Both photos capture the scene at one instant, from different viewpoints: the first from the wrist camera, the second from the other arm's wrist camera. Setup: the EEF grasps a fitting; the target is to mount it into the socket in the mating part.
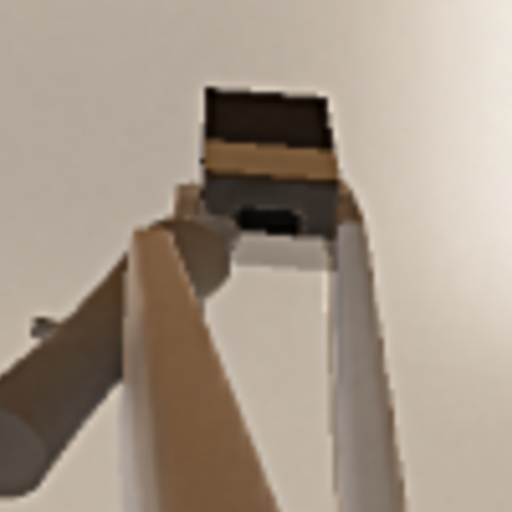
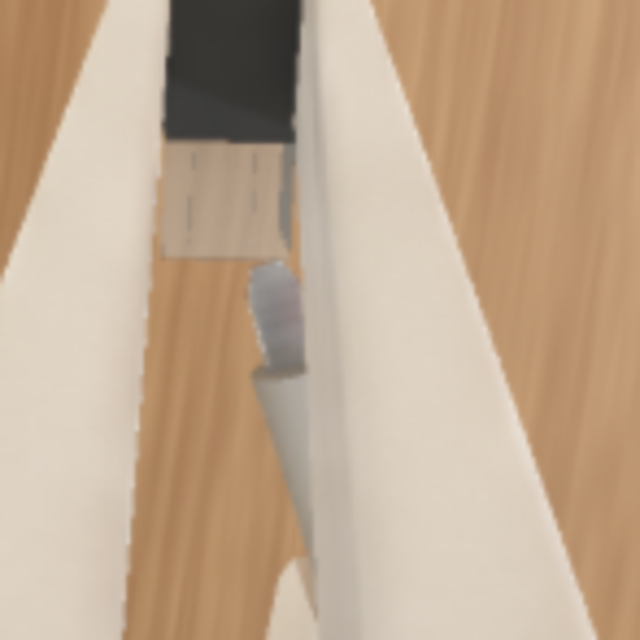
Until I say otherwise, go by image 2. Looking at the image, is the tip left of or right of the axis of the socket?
right
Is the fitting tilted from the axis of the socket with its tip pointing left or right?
left
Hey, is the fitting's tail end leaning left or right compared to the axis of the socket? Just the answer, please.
right
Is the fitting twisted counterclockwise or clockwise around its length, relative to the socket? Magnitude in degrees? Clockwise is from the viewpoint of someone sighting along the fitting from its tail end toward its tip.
clockwise, 2°
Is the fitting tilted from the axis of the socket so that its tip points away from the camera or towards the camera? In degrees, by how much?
away, 2°
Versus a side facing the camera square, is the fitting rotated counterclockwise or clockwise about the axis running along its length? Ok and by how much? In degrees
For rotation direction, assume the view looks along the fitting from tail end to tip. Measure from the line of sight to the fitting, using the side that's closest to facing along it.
Unclear from this view: somewhere between 22° clockwise and 14° counterclockwise. A closer look or another angle would help.
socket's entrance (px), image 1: (269, 223)
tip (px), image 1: (218, 221)
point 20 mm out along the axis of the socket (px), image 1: (276, 319)
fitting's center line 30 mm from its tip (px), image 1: (46, 396)
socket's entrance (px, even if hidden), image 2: (220, 246)
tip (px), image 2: (266, 262)
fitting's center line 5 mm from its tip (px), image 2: (285, 334)
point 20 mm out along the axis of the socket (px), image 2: (205, 535)
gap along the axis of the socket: 1.1 mm
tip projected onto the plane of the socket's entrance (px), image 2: (267, 247)
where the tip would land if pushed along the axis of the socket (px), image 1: (218, 217)
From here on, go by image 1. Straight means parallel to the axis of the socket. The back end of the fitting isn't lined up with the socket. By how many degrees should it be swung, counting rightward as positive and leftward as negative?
+18°
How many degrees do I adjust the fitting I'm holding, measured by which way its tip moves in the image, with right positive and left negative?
-18°
